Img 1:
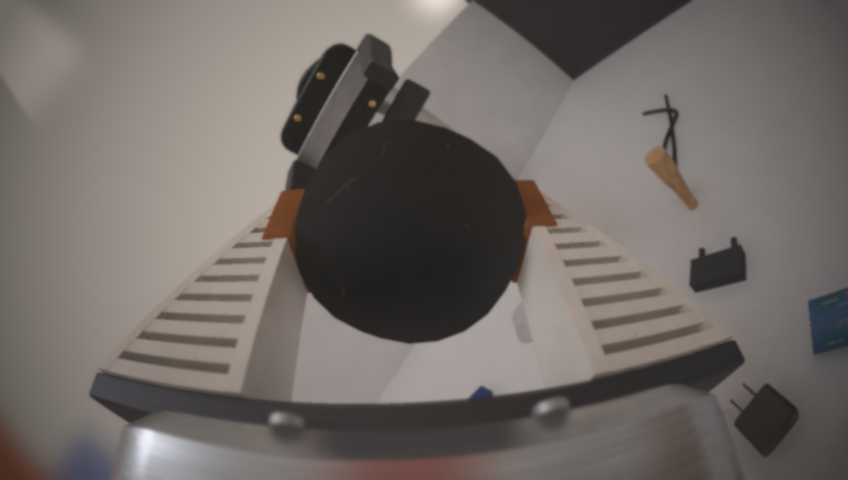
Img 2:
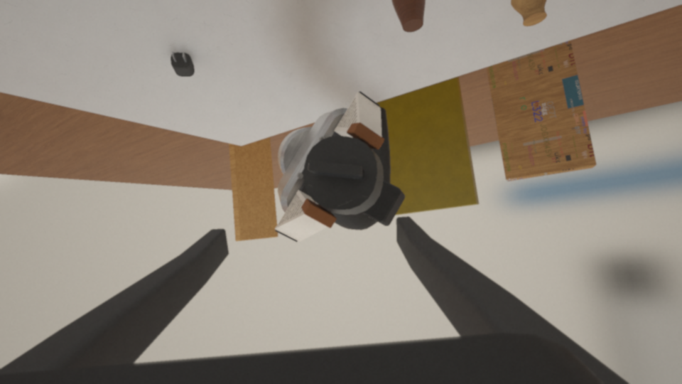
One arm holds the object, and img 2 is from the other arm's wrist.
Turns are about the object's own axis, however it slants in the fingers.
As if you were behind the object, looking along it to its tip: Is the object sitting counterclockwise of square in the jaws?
no
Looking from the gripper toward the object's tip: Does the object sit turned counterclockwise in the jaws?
no
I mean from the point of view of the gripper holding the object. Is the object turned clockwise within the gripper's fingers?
yes
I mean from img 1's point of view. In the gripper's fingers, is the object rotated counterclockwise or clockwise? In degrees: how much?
clockwise, 25°
